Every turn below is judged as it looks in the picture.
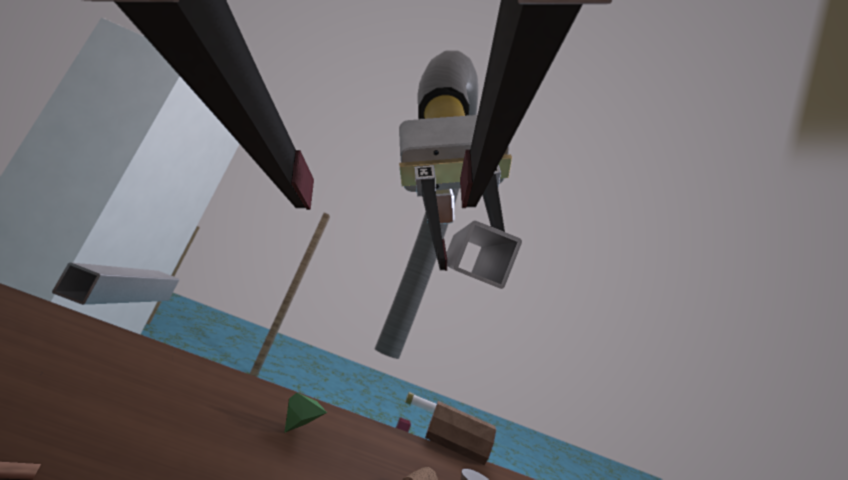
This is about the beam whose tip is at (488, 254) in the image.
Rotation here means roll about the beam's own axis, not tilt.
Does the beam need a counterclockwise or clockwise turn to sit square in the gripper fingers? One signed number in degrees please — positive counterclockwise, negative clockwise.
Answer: 27
